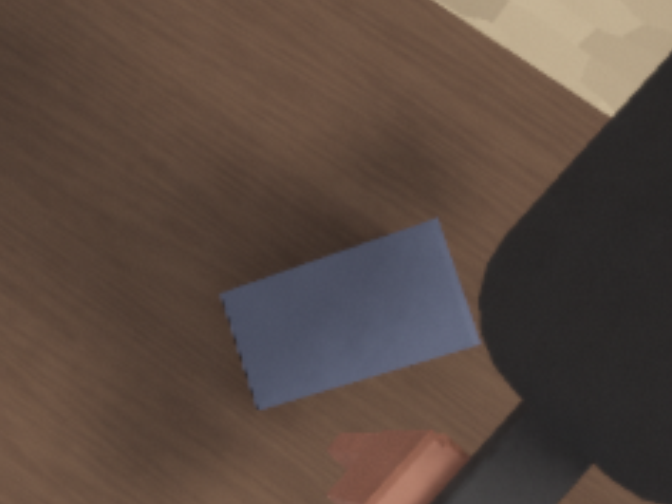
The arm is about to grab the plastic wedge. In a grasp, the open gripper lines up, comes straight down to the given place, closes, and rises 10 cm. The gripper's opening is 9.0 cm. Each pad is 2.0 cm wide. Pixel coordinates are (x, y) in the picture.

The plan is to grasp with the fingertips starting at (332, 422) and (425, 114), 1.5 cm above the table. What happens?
It slips out of the fingers as they lift.
